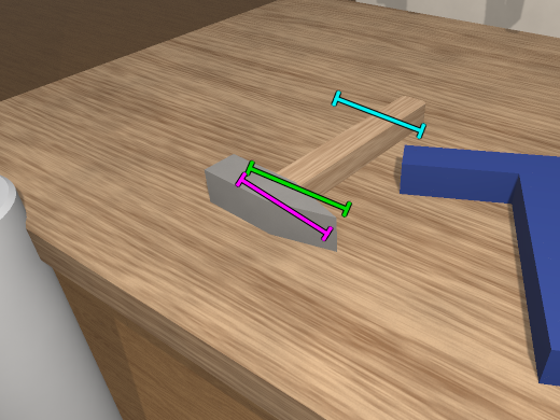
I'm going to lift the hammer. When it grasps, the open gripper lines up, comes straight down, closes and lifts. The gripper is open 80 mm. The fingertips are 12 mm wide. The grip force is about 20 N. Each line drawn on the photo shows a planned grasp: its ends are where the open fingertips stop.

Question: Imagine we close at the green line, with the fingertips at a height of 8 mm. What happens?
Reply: It's held firmly, and lifts cleanly.
